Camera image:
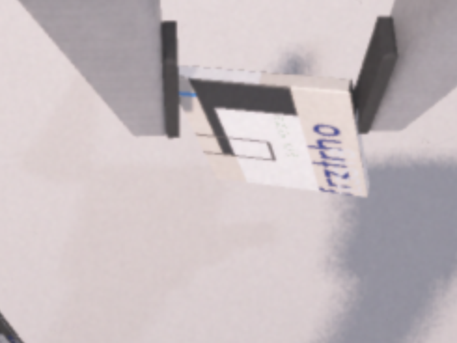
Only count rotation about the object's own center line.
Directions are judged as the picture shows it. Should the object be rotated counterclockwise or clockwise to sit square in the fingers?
Counterclockwise
